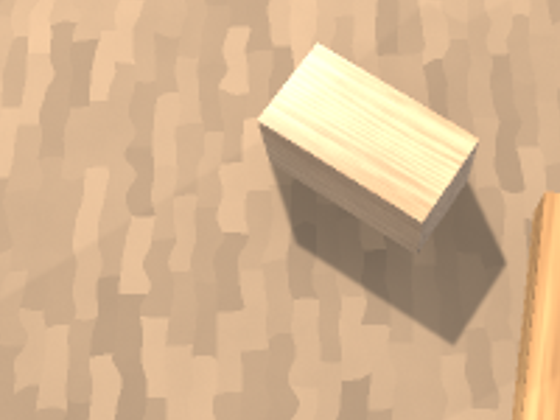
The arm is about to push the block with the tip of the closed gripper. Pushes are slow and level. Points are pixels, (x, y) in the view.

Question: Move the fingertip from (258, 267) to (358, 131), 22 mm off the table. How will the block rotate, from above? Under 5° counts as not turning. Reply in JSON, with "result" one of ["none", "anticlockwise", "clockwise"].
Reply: {"result": "clockwise"}
